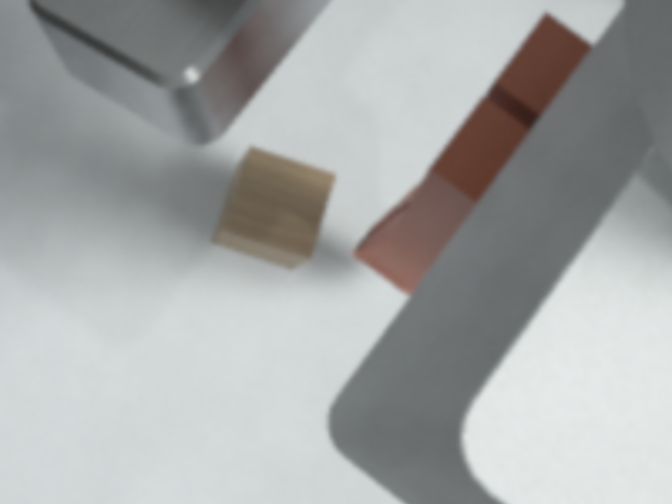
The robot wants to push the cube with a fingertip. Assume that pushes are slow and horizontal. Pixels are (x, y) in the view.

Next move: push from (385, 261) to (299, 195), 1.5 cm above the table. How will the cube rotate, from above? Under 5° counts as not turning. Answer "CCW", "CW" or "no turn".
CCW
